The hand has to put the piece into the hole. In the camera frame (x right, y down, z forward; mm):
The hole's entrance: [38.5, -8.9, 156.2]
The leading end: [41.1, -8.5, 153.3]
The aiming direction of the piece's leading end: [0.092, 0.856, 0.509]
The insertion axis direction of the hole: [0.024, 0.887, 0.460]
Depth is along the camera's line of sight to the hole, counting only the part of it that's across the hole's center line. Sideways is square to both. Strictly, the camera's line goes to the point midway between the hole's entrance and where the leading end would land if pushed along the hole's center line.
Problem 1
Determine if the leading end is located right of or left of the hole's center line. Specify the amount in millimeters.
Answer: 3 mm right
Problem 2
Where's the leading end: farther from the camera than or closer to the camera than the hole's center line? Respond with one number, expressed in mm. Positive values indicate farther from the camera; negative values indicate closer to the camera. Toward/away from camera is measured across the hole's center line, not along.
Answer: -2
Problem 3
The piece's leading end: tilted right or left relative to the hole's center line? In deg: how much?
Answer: 3° right
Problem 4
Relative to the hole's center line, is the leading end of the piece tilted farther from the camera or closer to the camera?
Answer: Farther
